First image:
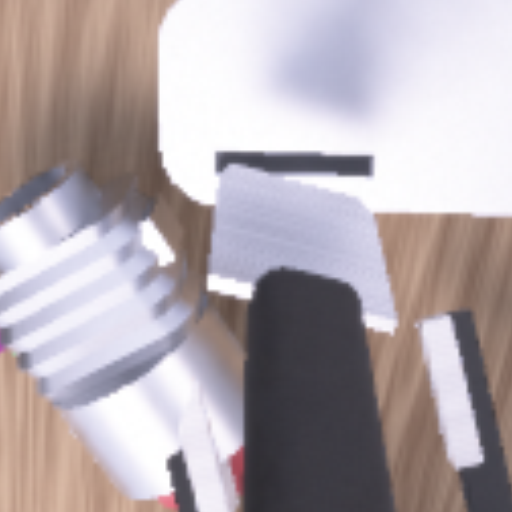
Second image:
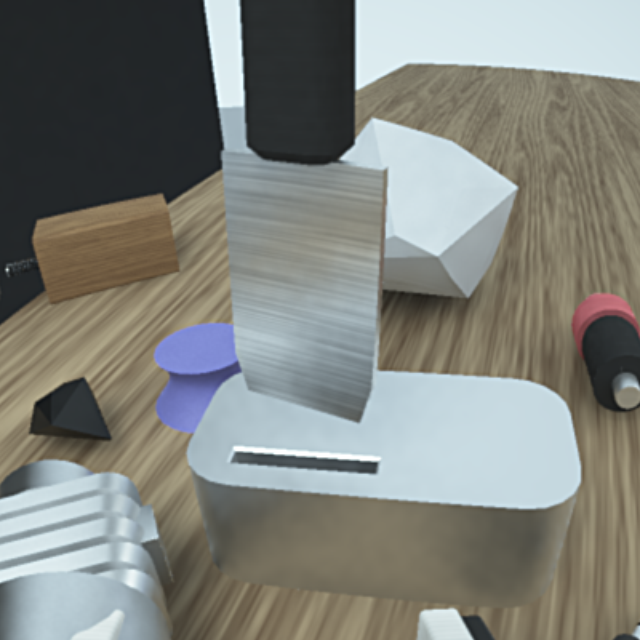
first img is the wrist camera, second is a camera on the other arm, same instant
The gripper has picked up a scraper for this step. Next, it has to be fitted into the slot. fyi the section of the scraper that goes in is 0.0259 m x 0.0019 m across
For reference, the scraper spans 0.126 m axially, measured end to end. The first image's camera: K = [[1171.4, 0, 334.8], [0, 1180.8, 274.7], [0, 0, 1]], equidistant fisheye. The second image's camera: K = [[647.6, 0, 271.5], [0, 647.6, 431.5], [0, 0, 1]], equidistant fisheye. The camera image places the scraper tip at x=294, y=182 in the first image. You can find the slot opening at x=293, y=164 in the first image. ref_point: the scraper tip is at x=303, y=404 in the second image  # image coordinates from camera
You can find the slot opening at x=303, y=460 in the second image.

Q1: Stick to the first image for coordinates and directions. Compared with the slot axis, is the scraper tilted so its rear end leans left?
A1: No
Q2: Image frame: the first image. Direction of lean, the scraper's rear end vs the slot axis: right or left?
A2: Right
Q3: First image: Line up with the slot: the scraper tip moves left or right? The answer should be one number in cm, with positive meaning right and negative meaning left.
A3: -0.05
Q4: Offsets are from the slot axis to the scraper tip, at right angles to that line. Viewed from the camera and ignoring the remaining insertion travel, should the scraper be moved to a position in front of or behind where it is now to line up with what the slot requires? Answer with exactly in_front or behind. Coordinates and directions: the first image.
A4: behind
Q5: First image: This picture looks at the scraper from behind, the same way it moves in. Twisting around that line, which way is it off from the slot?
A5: Clockwise.
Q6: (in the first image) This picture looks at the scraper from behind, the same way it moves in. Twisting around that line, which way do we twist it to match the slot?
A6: Counterclockwise.
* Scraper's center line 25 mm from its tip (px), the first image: x=298, y=244
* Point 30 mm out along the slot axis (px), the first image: x=284, y=233
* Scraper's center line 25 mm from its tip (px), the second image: x=302, y=275
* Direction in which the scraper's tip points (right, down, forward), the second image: [0.03, 0.78, 0.62]
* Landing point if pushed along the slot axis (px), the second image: x=307, y=456
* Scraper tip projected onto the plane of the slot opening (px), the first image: x=297, y=157
